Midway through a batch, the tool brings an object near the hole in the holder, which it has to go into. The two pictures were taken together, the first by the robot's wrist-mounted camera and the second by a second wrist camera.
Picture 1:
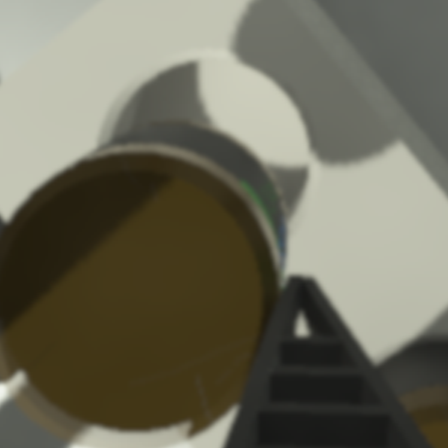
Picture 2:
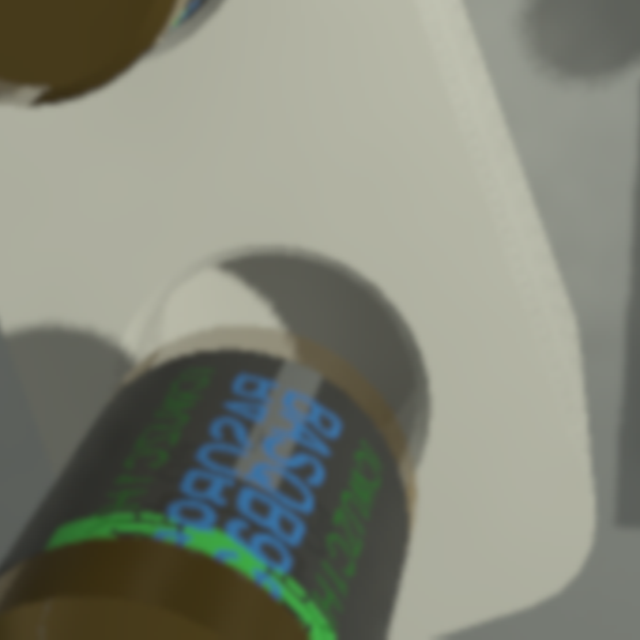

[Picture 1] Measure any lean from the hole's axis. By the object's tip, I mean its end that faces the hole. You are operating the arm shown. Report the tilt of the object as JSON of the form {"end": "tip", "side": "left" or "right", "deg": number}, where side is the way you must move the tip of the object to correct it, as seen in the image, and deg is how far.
{"end": "tip", "side": "right", "deg": 3}
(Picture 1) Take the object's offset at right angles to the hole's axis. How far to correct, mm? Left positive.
-1.0 mm
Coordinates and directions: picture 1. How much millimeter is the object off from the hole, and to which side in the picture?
1.0 mm to the left
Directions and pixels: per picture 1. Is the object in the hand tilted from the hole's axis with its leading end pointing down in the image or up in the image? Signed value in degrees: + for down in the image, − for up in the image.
+4
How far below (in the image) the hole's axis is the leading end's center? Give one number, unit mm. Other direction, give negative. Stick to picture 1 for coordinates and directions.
+5.7
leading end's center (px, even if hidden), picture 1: (176, 233)
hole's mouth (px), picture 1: (207, 162)
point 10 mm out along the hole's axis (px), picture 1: (199, 173)
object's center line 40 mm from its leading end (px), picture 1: (138, 290)
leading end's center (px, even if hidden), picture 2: (256, 475)
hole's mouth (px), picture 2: (270, 403)
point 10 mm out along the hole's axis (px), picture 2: (256, 444)
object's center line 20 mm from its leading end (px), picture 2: (203, 598)
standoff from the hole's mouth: 26.4 mm
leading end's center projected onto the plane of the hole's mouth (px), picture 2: (294, 362)
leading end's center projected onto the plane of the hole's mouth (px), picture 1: (201, 195)
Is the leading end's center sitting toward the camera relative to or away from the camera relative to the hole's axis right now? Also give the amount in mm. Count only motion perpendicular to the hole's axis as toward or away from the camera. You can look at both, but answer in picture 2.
toward, 5.7 mm
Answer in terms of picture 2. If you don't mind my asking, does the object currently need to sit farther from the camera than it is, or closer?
farther
